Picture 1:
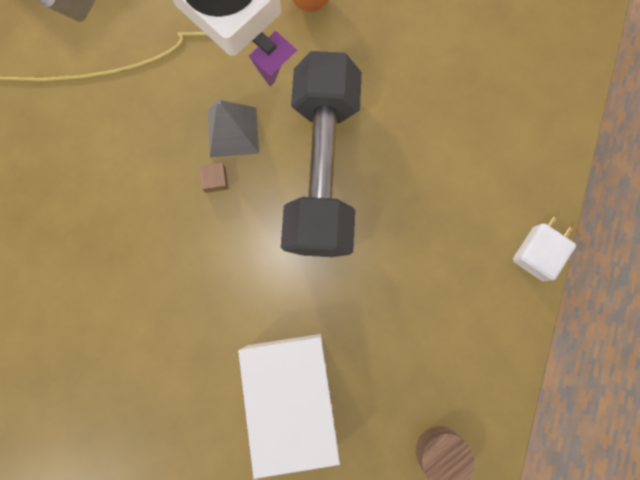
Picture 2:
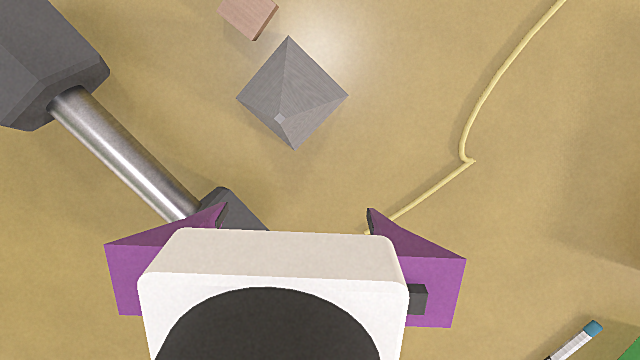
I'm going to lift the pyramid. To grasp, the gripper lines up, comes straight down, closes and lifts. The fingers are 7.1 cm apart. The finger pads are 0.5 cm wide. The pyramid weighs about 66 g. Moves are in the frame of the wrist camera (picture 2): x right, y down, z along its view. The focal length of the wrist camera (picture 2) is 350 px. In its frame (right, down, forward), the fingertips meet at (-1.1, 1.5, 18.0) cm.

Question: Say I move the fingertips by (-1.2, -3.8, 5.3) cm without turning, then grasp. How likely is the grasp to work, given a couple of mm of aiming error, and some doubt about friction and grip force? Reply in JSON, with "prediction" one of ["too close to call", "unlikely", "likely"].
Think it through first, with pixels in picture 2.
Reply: Open fingertips: (231, 142) and (338, 147)
Their height above the table: 1.5 cm
Way in: clear.
The fingers overlap it by 0.5 cm from their tips.
They meet a corner or a slope.
That's too steep for friction to hold.
Answer: {"prediction": "unlikely"}

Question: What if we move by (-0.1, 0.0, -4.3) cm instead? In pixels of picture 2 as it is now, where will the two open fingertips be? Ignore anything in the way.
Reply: (198, 214) and (378, 222)

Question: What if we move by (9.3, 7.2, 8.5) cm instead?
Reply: (381, 293) and (474, 296)

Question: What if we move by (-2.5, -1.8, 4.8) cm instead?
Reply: (208, 173) and (317, 178)
